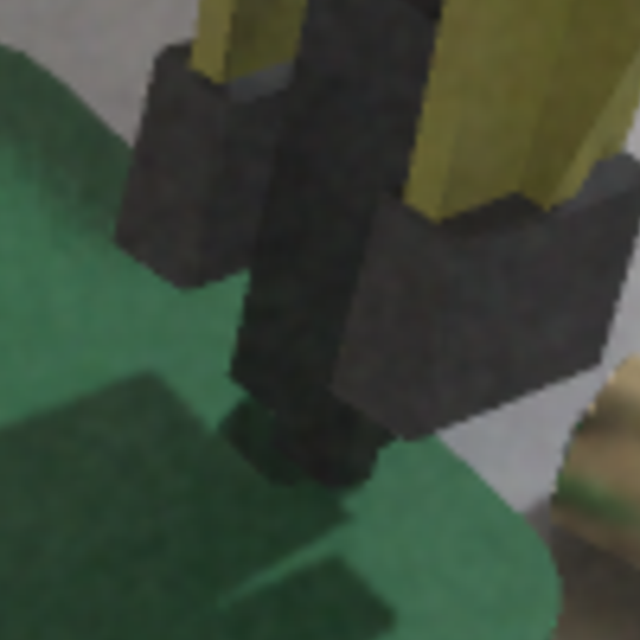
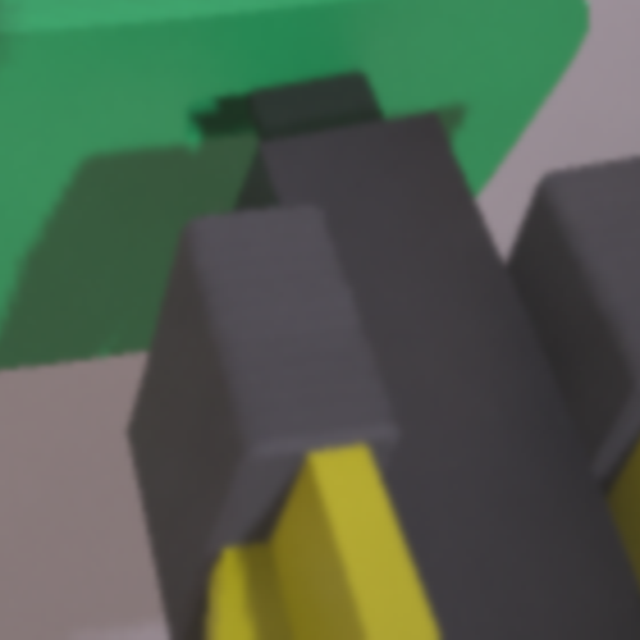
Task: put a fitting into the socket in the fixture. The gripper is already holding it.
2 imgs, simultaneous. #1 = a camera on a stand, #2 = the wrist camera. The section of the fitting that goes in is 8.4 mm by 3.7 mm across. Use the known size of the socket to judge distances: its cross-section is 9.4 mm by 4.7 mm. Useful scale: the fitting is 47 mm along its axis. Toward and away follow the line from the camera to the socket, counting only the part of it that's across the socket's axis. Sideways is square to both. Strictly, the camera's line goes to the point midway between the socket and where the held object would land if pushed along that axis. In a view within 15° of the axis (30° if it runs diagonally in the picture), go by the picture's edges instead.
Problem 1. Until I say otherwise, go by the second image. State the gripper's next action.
Tilt the fitting's tail end 2 degrees away from the camera, pivoting on its tip. Turn it 6 degrees clockwise, as seen from its tail end. Move the fitting 3.6 mm left. Then slide it straight in.
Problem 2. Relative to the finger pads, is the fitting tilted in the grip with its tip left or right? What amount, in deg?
Left, 5 degrees
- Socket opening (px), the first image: (269, 443)
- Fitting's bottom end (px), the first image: (315, 457)
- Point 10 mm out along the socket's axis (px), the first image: (290, 348)
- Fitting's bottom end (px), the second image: (301, 95)
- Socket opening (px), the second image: (248, 113)
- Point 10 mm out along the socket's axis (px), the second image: (296, 239)
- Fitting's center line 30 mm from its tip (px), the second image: (455, 497)
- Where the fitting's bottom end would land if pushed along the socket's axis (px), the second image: (299, 92)
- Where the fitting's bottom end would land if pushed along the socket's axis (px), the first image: (315, 460)
